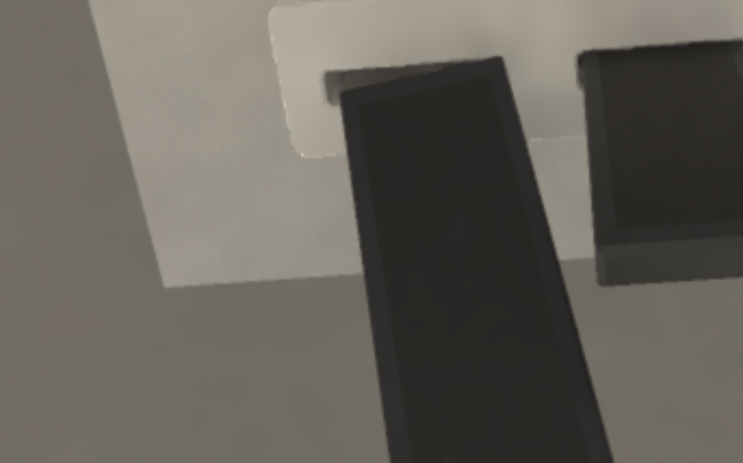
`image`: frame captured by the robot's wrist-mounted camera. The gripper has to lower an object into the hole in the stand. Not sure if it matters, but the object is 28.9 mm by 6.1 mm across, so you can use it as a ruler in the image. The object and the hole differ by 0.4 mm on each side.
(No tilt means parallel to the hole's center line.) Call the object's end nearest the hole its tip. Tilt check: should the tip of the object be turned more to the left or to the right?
right

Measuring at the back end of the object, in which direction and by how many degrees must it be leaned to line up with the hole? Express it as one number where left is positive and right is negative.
+19°

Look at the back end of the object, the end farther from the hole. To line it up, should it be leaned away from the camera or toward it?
Toward it

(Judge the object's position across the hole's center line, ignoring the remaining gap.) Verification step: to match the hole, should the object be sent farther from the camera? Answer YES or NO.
YES

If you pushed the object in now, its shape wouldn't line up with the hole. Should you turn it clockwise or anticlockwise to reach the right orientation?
Turn it clockwise.

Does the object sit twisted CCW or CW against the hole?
It sits twisted 3° CCW.
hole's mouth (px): (407, 84)
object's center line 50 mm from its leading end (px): (474, 329)
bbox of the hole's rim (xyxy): [321, 60, 492, 108]
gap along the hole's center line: 4.1 mm
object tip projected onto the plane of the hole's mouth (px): (425, 71)
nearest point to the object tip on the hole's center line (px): (404, 93)
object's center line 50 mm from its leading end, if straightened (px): (384, 226)
